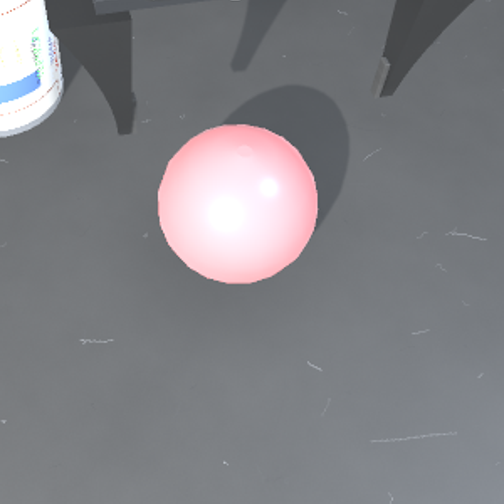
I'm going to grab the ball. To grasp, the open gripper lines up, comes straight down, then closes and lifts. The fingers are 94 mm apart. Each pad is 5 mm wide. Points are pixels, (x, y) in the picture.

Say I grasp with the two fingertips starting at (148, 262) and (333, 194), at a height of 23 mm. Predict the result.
It's held firmly, and lifts cleanly.
